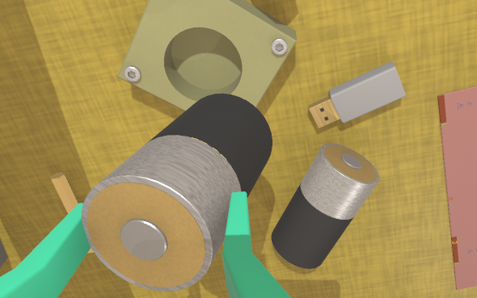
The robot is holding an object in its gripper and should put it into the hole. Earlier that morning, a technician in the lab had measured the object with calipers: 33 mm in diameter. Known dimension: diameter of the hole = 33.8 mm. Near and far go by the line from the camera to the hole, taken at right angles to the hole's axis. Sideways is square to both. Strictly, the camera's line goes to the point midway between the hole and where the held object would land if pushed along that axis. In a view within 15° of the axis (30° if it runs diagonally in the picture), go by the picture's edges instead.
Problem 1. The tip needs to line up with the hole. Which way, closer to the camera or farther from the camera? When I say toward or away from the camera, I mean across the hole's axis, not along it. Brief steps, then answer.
Tip at [227, 137], hole at [203, 66]
Gap along the axis ≈ 47.3 mm
Pushed straight in, it lands at [238, 87]
Its miss has a component of 8.4 px farther from the camera
Scale that way ≈ 2.13 px/mm
Offset = 8.4 / 2.13 = 3.9 mm
=> closer
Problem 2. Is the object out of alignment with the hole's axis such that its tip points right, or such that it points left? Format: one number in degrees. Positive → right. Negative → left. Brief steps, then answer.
Tip at [227, 137]
50 mm back along its center line: [165, 213]
If it were straight, that would be at [208, 229]
The difference has a component of 45.3 px left
At about 3.94 px/mm, that's 45.3 / 3.94 = 11.5 mm
Its rear end leans asin(11.5 / 50) = 13° that way, so its tip points right
=> 13
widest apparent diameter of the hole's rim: 81 px
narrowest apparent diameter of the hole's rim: 72 px
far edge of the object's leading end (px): [214, 174]
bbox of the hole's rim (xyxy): [163, 27, 241, 102]
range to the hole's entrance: 20.0 cm
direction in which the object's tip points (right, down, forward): [0.20, -0.45, 0.87]
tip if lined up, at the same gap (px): [183, 112]
